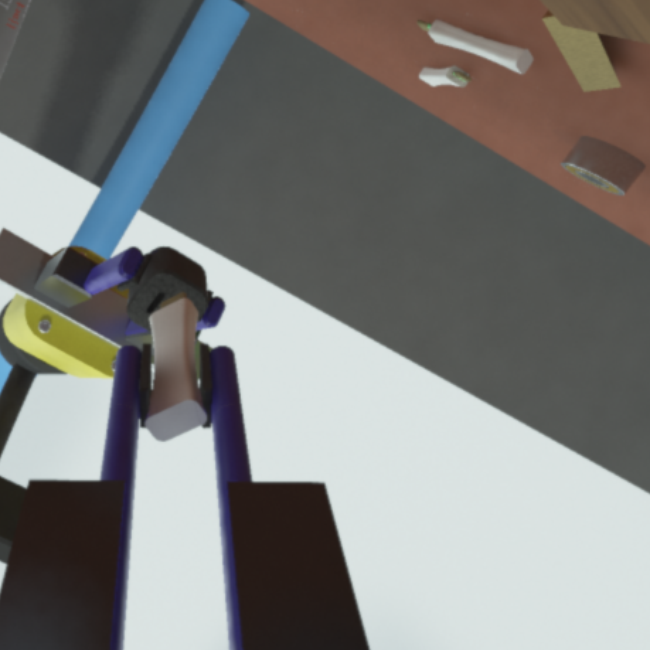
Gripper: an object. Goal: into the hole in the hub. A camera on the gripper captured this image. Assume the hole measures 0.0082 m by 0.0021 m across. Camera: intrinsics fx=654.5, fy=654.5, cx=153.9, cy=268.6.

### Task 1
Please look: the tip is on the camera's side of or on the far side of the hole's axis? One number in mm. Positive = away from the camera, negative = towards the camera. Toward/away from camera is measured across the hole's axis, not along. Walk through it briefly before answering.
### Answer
Tip at (173, 299), hole at (155, 302)
Gap along the axis ≈ 12.9 mm
Pushed straight in, it lands at (173, 276)
Its miss has a component of 27.2 px towards the camera
Scale that way ≈ 3.06 px/mm
Offset = 27.2 / 3.06 = 8.9 mm
Final answer: -8.9
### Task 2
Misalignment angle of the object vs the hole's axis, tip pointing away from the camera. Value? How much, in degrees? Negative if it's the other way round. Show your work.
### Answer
Tip at (173, 299)
30 mm back along its center line: (174, 366)
If it were straight, that would be at (173, 367)
The difference has a component of 1.0 px towards the camera
At about 3.66 px/mm, that's 1.0 / 3.66 = 0.3 mm
Its rear end leans asin(0.3 / 30) = 1° that way, so its tip points away from the camera
Final answer: 1
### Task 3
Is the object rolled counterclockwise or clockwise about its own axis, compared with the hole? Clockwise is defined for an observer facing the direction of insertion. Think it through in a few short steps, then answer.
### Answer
Across its tip, its midline runs from (161, 305) to (185, 293)
Matched to the hole, that would run from (165, 309) to (181, 289)
So it's rolled about 25° clockwise
Final answer: Clockwise
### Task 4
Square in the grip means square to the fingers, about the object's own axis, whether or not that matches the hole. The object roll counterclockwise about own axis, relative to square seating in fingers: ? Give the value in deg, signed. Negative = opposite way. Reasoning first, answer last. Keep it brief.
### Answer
Across its tip, its midline runs from (161, 305) to (185, 293)
Square in the fingers, that would run from (159, 299) to (187, 299)
So it's rolled about 30° counterclockwise
Final answer: 30
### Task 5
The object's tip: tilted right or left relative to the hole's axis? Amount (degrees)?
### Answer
Left, 1°
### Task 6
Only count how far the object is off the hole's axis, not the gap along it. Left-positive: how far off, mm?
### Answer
-4.9 mm
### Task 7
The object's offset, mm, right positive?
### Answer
4.9 mm
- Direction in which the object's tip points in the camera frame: [0.02, -0.46, 0.89]
